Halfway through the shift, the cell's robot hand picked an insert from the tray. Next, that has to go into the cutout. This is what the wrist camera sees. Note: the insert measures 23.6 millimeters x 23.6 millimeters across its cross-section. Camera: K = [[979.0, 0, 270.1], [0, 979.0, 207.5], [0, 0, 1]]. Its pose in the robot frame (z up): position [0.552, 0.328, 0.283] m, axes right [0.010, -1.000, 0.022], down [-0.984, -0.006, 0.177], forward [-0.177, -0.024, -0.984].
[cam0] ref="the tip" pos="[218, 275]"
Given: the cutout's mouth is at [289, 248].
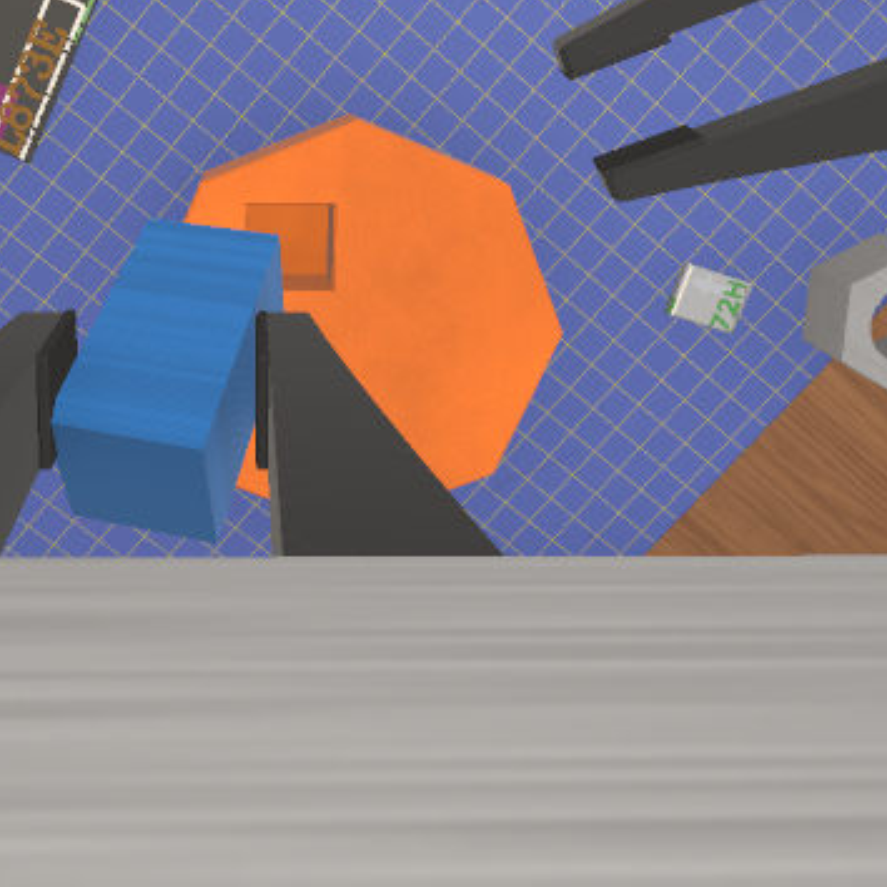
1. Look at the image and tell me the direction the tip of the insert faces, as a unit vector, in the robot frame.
[0.50, -0.25, -0.83]
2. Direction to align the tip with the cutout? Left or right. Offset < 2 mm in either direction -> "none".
right
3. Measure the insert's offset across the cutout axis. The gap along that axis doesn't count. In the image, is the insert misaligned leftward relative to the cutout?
Yes
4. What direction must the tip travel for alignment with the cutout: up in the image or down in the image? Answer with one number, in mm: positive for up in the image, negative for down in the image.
-15.0
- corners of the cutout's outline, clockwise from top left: [246, 205], [334, 205], [332, 291], [245, 290]
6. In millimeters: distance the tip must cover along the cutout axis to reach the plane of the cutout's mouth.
Hard to tell from nearly end-on: roughly 72 to 100 mm. A look from the side would help.
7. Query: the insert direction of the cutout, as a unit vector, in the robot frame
[0.00, 0.00, -1.00]
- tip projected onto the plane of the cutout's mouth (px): [228, 194]
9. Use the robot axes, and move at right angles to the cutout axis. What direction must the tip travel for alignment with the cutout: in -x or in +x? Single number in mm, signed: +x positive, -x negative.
-14.9
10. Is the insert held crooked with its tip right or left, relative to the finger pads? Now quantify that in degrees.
right, 15°
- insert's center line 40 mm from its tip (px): [144, 458]
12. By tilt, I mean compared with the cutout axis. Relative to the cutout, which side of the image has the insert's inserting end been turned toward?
Right
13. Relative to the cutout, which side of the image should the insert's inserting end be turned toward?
Left
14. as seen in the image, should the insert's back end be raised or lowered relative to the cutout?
it should be raised.
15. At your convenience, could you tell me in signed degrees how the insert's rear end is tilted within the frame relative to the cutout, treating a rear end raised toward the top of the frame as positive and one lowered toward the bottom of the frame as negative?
-30°
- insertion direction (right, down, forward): [-0.02, -0.18, 0.98]
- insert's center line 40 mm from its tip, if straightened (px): [210, 345]
